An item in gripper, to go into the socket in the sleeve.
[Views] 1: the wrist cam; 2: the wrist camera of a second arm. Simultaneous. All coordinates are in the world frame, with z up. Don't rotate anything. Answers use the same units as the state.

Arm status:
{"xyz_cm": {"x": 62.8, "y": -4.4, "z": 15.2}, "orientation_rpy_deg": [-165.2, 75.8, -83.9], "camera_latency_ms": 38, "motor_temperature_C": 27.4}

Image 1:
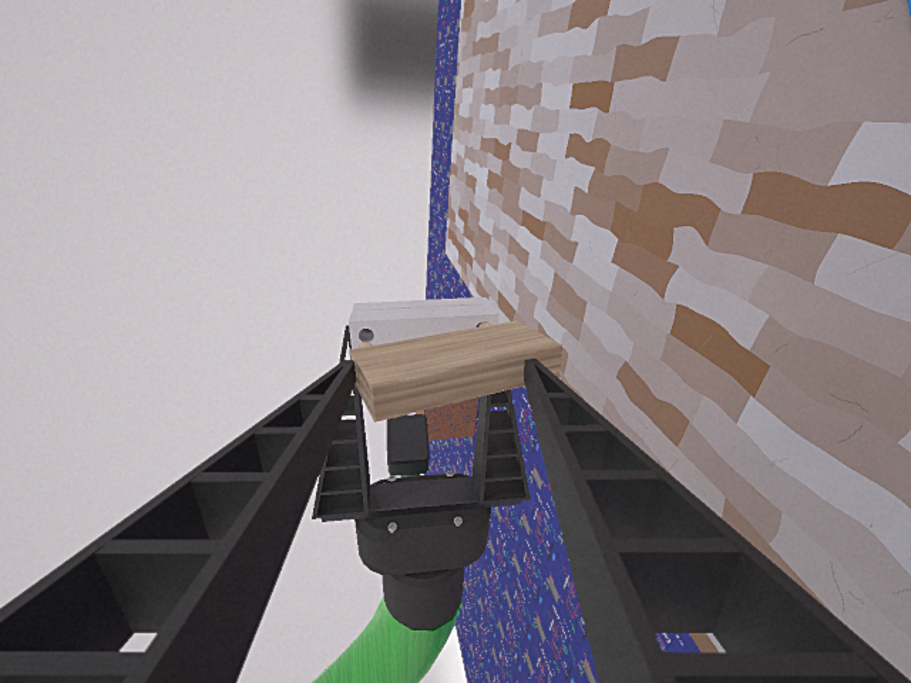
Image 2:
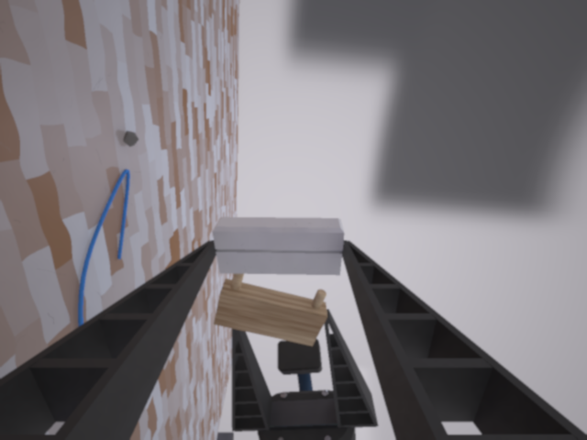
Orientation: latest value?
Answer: [-165.2, 75.8, -83.9]
